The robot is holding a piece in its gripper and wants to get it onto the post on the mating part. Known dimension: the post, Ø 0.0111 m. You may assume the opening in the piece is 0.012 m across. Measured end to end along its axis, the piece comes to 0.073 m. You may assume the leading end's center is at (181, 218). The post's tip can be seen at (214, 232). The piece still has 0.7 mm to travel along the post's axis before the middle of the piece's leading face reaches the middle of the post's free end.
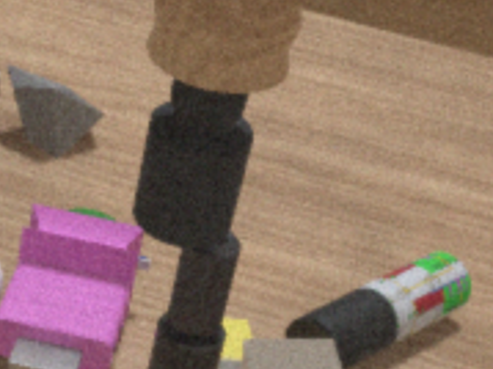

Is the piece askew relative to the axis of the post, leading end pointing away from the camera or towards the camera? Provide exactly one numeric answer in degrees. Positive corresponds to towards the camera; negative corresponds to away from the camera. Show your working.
If it were straight, the piece would be seen about 59° from end-on
It's seen about 55° from end-on
Its rear end leans 59 - 55 = 4° towards the camera, so its leading end points away from the camera
Answer: -4
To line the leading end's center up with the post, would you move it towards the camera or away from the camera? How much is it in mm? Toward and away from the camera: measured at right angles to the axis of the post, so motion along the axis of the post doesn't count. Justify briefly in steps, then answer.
Leading end at (181, 218), post at (214, 232)
Gap along the axis ≈ 0.7 mm
Pushed straight on, it lands at (180, 221)
Its miss has a component of 3.4 px away from the camera
Scale that way ≈ 2.75 px/mm
Offset = 3.4 / 2.75 = 1.2 mm
Answer: Towards, 1.2 mm
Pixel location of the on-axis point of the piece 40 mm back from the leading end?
(223, 29)
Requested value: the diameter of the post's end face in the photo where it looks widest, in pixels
37 px
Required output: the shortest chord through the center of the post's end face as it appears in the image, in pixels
20 px
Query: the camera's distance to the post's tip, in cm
24.1 cm
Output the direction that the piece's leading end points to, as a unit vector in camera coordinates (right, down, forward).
[-0.11, 0.74, 0.66]
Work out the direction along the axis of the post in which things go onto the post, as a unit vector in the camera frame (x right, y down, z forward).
[-0.12, 0.78, 0.61]
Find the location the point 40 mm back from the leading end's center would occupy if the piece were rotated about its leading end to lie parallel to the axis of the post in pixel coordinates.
(223, 22)
